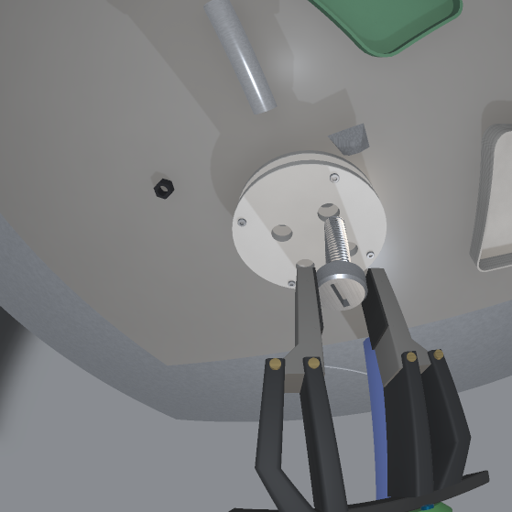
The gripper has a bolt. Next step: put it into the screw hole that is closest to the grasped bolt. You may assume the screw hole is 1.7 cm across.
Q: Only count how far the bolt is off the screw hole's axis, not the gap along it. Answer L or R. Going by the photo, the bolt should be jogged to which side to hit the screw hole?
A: L

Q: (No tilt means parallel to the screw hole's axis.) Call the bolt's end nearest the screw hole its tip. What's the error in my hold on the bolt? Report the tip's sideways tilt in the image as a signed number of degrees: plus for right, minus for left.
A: 3°

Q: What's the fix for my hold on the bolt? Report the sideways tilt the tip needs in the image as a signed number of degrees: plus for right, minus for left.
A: -3°

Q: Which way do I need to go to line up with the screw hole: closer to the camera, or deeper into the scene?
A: Closer to the camera.

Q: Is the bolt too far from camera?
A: Yes
